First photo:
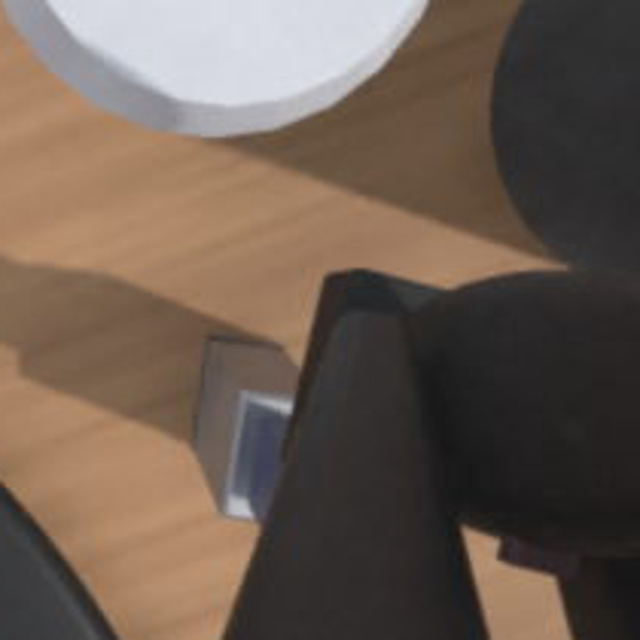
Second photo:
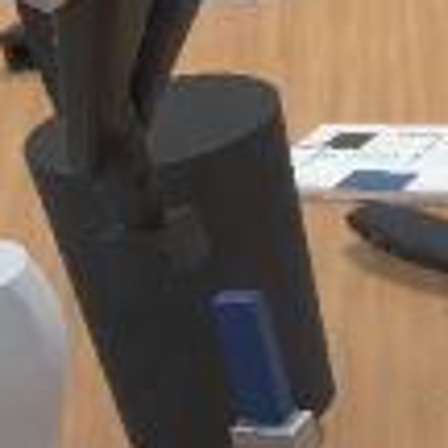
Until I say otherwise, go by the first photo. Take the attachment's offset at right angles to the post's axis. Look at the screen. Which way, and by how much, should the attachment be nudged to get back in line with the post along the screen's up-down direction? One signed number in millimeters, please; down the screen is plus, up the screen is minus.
+16.3 mm
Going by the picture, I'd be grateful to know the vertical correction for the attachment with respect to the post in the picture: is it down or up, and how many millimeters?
Down, 16.3 mm
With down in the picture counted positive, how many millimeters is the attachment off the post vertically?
-16.3 mm
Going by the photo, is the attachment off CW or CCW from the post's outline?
It's off 6° CW.
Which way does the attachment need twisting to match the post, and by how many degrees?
Counterclockwise, 6°
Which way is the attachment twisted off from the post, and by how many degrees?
Clockwise, 6°
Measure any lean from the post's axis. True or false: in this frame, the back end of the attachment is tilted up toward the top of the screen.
True
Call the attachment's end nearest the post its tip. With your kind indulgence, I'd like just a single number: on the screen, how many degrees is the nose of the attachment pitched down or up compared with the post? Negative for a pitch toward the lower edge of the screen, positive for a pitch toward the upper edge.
-10°
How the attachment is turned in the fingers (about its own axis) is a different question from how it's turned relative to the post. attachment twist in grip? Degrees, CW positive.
+6°
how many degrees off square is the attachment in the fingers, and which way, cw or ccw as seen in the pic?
6° cw
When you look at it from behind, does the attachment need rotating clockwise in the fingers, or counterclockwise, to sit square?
counterclockwise
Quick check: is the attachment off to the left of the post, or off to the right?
It's off to the right.
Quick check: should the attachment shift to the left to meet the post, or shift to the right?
It should shift to the left.
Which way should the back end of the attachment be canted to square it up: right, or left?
It should be canted left.
